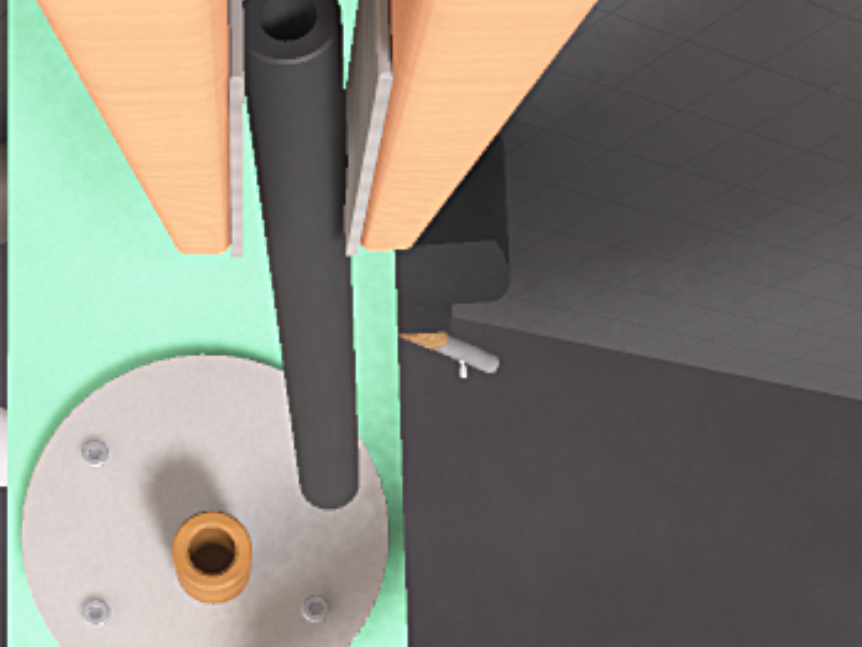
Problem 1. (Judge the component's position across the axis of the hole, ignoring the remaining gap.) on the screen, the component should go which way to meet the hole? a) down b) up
b
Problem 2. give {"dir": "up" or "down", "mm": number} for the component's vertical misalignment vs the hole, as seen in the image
{"dir": "down", "mm": 2}
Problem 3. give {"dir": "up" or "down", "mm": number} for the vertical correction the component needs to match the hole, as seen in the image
{"dir": "up", "mm": 2}
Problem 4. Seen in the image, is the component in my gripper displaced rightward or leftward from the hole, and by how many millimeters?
Rightward, 14 mm
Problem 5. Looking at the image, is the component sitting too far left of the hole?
No
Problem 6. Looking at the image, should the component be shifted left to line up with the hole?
Yes
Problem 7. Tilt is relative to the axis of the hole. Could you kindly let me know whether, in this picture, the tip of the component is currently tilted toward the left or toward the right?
The tip is tilted toward the right.
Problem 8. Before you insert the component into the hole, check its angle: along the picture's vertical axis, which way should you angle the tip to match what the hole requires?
Up
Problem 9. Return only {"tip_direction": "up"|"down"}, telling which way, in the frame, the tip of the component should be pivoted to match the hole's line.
{"tip_direction": "up"}
